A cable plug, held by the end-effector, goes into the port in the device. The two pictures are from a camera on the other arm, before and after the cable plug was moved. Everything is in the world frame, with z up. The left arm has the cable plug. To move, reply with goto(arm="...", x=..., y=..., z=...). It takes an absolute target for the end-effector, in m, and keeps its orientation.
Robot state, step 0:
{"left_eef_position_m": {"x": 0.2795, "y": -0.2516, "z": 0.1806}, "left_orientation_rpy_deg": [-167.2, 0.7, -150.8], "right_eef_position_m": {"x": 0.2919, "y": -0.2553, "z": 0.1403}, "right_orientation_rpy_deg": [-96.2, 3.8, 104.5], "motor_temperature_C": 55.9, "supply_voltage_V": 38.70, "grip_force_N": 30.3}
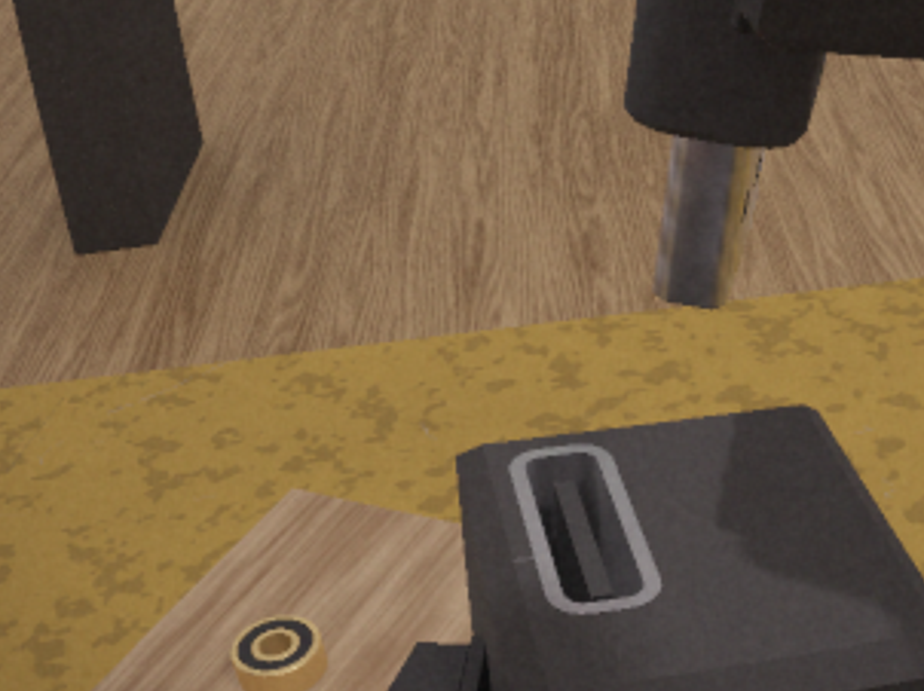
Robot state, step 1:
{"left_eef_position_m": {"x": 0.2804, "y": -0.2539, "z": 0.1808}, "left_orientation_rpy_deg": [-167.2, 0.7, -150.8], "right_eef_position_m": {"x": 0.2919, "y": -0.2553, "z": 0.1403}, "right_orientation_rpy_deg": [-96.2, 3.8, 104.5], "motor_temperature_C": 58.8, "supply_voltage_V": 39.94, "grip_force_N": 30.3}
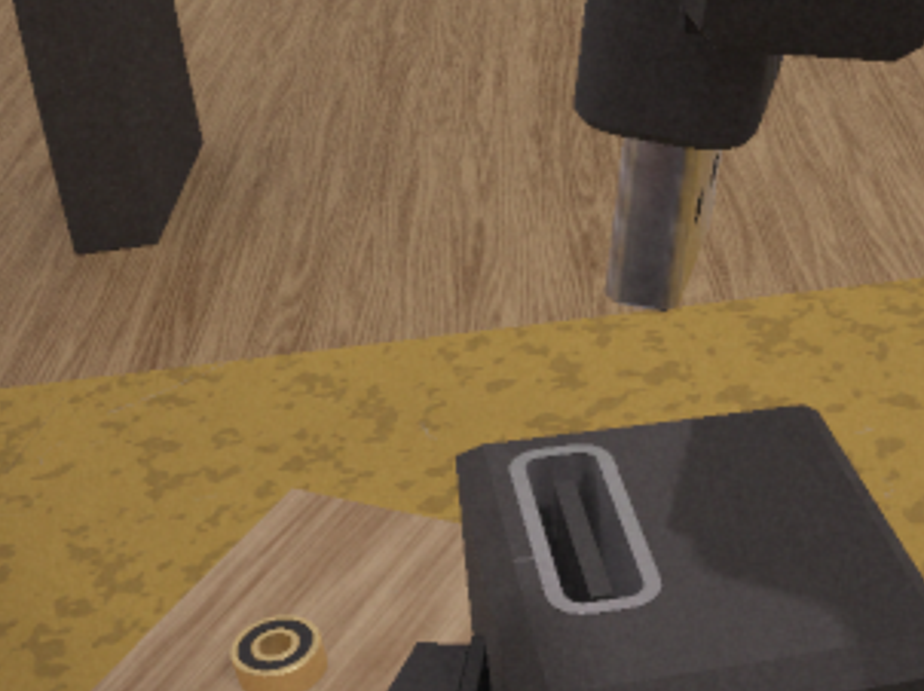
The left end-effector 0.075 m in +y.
goto(arm="left", x=0.2804, y=-0.1789, z=0.1808)
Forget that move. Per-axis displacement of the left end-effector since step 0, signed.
{"x": 0.0009, "y": -0.0023, "z": 0.0002}
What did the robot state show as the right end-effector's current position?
{"x": 0.2919, "y": -0.2553, "z": 0.1403}
